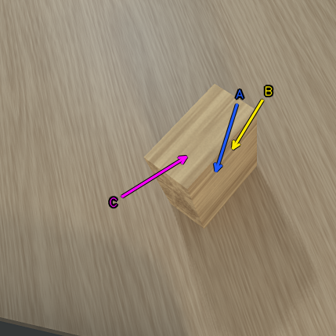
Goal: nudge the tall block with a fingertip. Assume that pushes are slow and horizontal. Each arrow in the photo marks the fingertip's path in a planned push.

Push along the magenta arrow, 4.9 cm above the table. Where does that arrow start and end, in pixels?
From (122, 196) to (185, 157)

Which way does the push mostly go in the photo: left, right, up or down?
right

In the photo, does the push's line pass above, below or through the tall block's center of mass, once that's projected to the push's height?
Through it

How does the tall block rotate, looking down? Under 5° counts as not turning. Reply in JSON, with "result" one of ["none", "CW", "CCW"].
{"result": "none"}
